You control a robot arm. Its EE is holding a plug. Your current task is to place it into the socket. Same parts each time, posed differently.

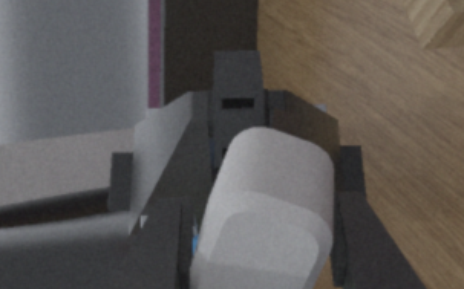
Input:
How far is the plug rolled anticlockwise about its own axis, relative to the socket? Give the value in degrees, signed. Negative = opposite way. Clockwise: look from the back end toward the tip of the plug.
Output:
-19.2

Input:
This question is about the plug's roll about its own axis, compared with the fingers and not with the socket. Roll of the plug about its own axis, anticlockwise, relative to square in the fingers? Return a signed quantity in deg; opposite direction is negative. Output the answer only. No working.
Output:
-18.9

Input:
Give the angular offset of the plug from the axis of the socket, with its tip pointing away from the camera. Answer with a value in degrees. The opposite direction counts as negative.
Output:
-3.7

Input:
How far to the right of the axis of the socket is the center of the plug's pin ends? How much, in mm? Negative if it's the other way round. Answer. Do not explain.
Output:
8.7
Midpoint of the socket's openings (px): (239, 129)
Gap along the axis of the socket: 4.3 mm

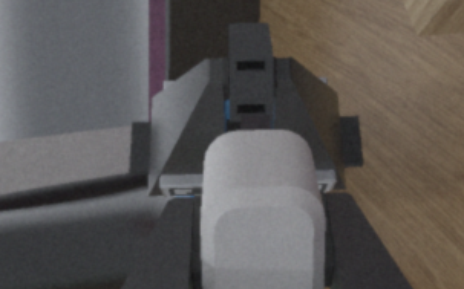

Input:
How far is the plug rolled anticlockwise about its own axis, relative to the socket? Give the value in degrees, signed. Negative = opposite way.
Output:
0.0

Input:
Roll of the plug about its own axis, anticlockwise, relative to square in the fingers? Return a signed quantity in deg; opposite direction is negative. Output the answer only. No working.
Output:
0.0

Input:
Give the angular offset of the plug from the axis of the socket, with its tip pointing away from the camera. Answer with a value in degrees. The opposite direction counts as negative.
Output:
0.0

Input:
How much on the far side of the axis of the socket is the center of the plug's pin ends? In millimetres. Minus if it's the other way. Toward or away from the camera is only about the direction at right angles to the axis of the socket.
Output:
0.0

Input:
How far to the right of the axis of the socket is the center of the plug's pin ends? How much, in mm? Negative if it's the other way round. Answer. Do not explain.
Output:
0.0
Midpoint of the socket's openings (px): (251, 88)
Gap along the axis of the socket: 28.8 mm
